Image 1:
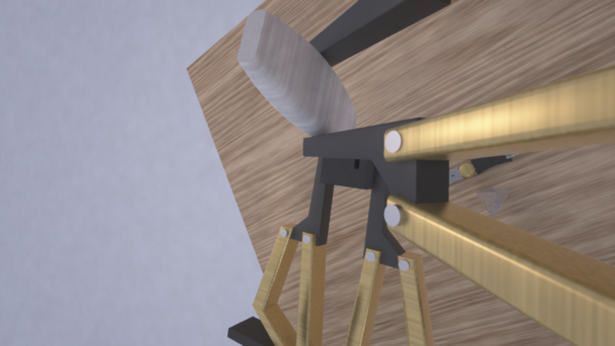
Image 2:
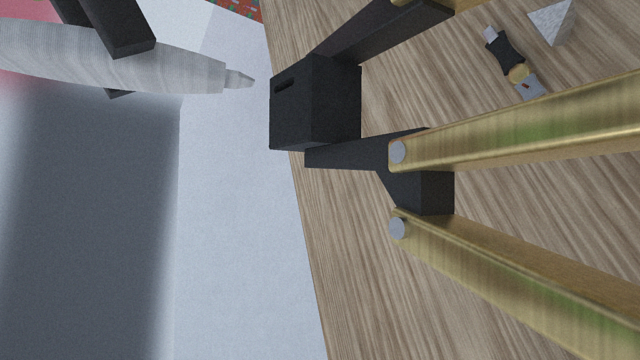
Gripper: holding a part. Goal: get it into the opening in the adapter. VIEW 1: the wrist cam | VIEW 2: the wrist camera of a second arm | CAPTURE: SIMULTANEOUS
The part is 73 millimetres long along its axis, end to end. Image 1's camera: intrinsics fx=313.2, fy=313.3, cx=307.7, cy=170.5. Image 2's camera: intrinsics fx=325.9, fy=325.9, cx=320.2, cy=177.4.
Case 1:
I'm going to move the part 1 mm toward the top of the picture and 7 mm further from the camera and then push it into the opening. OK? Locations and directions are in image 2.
Not yet. That move goes the wrong way. Tilt the part's tail end 3 degrees toward the top of the picture and 14 degrees nearer to the camera, pivoting on its tip. Shift the part 1 mm toward the top of the picture and 7 mm nearer to the camera. Then push it straight in.
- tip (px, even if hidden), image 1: (356, 137)
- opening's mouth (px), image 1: (357, 154)
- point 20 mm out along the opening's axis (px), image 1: (337, 152)
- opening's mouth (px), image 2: (283, 85)
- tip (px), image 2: (253, 83)
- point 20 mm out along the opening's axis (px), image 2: (218, 72)
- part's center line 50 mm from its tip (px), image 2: (63, 55)
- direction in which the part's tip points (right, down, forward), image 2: [0.94, 0.05, 0.34]
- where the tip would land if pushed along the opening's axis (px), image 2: (273, 86)
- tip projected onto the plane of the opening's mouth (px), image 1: (362, 139)

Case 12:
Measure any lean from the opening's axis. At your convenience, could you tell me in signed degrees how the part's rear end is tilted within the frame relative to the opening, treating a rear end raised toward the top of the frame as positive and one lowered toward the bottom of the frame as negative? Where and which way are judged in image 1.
+14°

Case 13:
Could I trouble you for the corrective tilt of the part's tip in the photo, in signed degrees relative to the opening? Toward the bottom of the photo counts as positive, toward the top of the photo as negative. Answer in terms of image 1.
-14°
